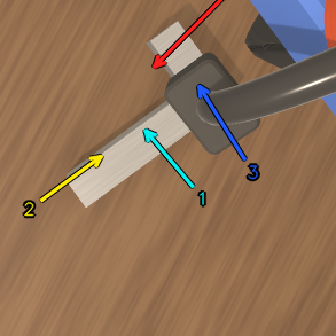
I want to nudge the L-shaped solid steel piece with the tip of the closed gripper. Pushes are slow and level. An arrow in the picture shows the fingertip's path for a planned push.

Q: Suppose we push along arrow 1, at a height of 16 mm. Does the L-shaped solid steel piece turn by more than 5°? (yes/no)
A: yes
